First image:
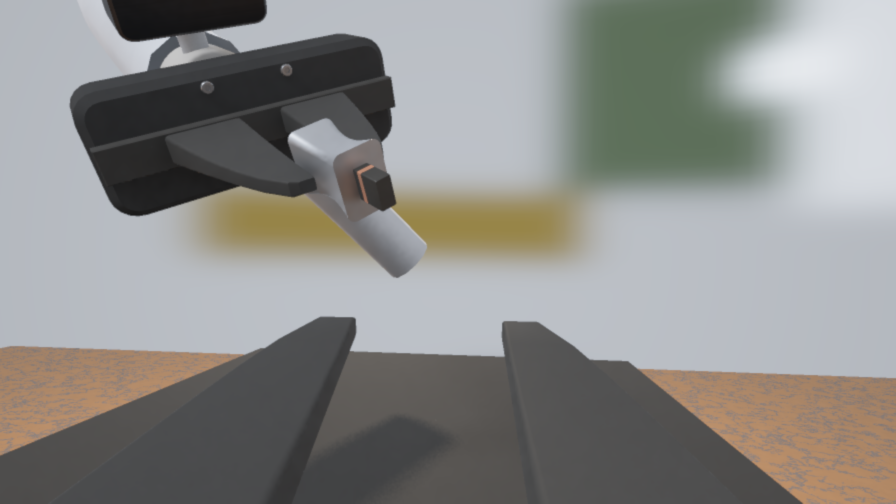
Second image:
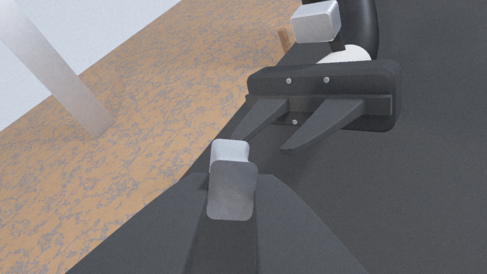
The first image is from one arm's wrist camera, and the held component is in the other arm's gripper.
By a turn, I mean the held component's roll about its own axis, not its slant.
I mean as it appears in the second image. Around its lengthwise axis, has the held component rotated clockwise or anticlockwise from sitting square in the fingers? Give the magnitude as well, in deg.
5.3 deg clockwise

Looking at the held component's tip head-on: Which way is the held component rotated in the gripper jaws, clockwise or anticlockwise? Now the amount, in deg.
5.3 deg anticlockwise

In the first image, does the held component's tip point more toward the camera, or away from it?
toward

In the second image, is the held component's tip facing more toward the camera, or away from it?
away
